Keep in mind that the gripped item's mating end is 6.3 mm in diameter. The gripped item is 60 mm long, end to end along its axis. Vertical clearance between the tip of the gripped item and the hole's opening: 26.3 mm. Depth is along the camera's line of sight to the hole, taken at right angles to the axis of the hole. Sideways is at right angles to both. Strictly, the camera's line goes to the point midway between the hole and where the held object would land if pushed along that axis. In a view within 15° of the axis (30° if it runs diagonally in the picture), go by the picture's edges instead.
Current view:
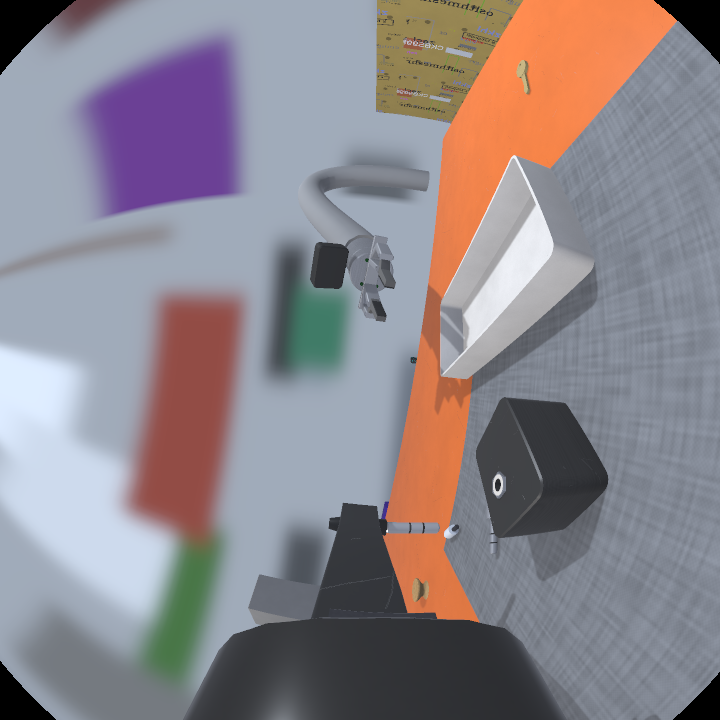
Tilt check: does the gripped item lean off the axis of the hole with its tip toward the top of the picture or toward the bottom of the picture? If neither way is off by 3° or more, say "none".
none
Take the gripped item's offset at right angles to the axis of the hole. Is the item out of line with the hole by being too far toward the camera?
No
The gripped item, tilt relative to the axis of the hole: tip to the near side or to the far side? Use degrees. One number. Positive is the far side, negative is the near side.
+2
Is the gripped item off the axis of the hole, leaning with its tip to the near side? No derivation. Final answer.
no
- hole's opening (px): (497, 484)
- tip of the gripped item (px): (438, 527)
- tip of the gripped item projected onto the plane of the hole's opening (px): (480, 526)
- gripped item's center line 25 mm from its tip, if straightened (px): (394, 526)
